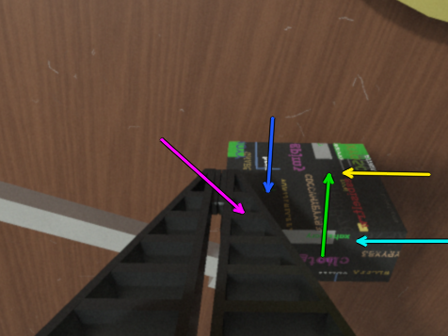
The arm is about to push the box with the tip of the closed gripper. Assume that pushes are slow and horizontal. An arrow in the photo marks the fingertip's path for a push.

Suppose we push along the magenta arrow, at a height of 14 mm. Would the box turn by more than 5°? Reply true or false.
true
